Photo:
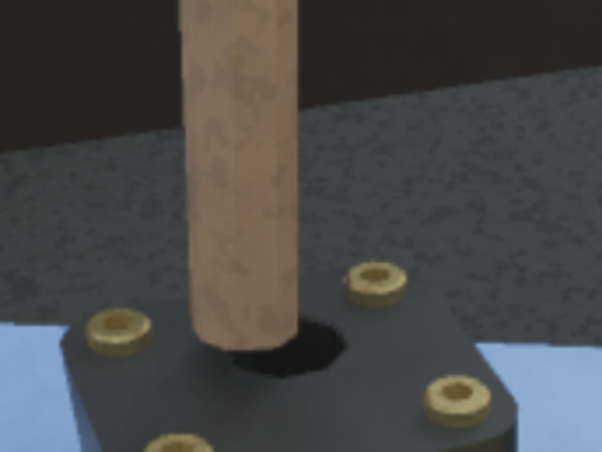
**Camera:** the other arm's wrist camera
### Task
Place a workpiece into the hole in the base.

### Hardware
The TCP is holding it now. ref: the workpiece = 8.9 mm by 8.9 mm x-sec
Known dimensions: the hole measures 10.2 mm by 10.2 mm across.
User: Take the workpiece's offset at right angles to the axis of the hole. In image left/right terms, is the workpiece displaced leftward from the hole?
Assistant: Yes

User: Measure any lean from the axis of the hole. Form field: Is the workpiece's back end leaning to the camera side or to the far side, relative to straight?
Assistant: The back end leans 7° to the far side.

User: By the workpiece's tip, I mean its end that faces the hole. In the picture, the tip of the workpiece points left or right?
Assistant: left
